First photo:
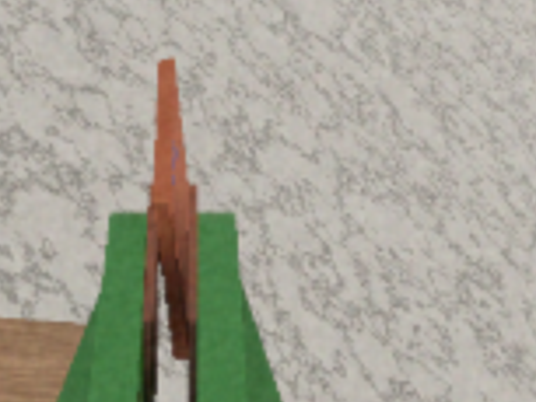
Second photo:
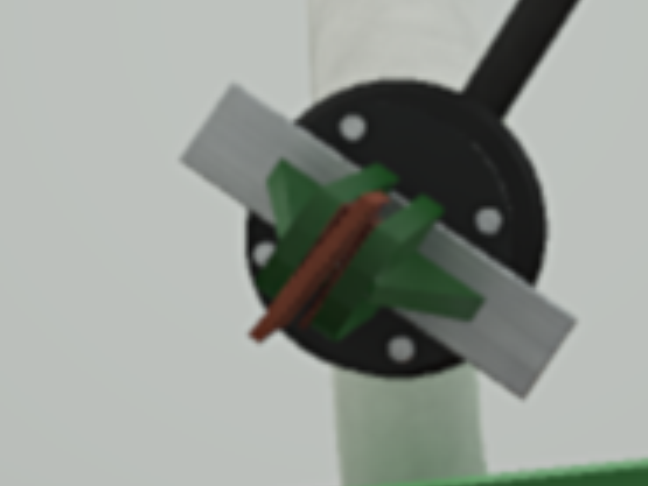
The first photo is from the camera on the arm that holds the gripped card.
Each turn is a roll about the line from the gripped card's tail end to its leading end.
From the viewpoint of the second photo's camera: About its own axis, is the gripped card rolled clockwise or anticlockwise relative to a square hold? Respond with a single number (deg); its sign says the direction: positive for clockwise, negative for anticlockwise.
5

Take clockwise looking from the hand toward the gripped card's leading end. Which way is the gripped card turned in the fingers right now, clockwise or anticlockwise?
Anticlockwise

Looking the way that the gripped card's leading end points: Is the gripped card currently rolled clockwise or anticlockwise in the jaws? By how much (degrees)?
Anticlockwise, 5°
